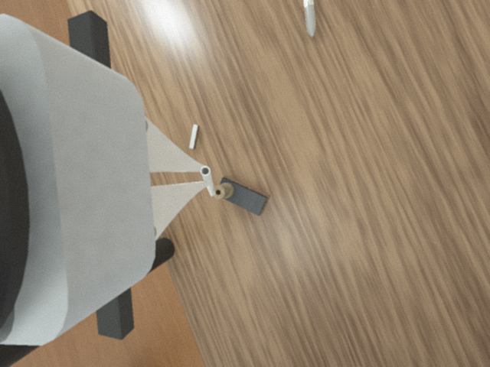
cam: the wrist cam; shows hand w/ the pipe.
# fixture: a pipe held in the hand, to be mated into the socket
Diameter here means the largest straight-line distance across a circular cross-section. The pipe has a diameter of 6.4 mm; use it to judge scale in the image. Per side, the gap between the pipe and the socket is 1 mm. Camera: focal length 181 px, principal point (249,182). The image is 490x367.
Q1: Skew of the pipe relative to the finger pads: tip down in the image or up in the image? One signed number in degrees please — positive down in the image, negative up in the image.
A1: 12
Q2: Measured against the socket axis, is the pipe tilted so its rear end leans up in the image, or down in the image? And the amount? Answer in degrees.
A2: 7° up
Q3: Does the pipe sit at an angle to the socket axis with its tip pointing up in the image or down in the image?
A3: Down
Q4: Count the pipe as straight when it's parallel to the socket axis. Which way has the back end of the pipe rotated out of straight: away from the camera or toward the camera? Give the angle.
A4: Toward the camera, 27°
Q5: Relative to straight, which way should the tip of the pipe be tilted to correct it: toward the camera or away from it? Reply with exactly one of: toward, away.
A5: toward
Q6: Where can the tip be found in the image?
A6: (212,193)
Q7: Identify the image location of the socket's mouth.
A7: (218,192)
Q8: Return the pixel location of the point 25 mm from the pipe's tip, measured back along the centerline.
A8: (211,191)
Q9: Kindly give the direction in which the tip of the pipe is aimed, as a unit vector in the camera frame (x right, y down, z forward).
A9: [-0.16, 0.18, 0.97]
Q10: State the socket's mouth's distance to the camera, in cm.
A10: 27.3 cm
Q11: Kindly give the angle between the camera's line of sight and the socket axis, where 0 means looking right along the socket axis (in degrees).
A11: 26
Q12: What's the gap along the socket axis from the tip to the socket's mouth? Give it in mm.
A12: Hard to tell from this far: roughly 0 to 25 mm. A closer look would help.
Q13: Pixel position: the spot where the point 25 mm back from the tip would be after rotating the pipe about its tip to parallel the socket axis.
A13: (203,196)
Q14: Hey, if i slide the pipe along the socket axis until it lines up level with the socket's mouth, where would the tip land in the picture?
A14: (218,192)
